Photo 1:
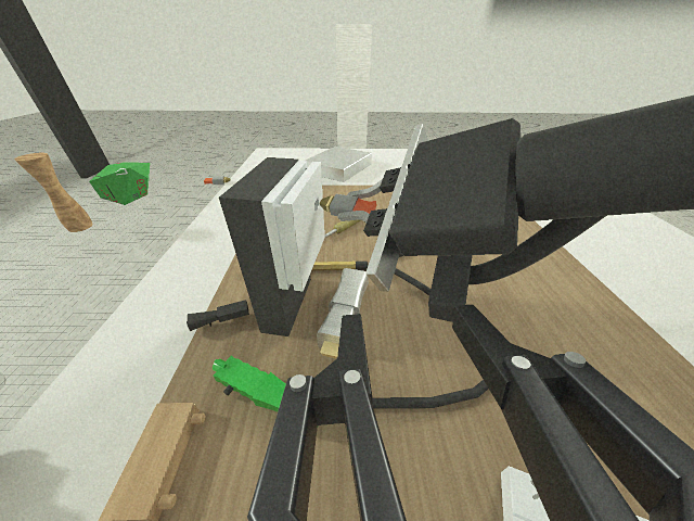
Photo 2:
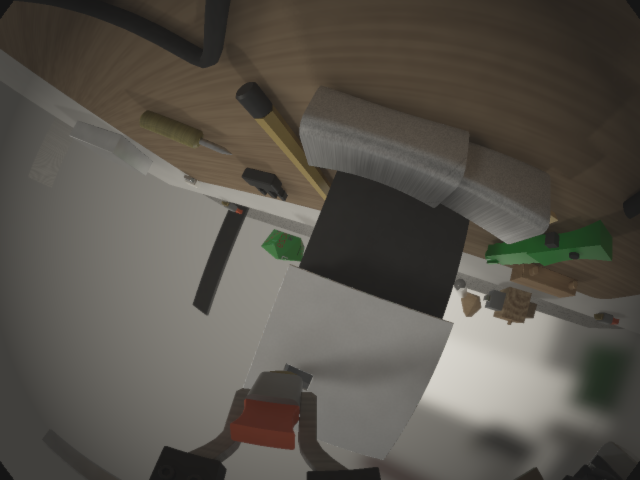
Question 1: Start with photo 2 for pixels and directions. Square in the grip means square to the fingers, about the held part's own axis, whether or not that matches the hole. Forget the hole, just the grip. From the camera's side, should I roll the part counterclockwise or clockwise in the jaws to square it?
counterclockwise
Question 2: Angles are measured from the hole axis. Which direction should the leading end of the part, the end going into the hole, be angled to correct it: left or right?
right
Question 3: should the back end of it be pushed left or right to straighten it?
left
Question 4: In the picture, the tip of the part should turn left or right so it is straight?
right
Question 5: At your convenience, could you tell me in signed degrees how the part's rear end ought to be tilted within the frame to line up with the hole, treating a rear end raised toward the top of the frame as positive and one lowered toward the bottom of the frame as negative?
+5°
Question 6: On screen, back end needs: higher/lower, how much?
Higher, 5°
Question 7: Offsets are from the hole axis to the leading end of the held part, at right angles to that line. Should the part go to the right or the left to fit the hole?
It should go to the right.
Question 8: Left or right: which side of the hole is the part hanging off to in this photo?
left
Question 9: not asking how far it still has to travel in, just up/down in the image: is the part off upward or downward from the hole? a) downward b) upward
b
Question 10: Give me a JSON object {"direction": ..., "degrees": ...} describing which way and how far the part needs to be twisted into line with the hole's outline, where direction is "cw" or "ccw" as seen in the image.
{"direction": "cw", "degrees": 17}
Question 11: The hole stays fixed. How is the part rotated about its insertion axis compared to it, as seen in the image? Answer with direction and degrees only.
counterclockwise 17 degrees
